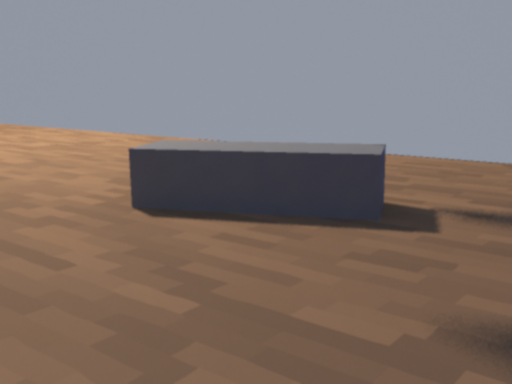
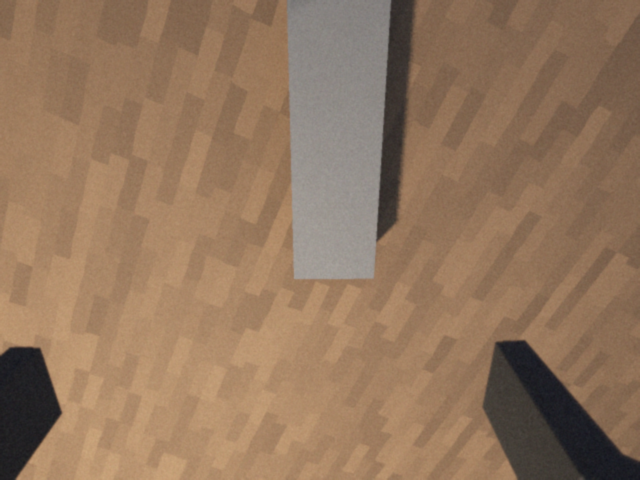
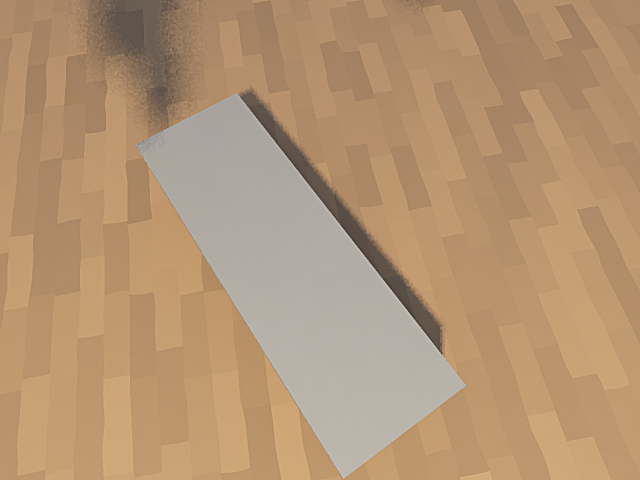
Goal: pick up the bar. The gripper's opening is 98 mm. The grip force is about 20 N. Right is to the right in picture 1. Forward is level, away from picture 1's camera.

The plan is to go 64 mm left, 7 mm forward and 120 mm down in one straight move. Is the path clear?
Yes
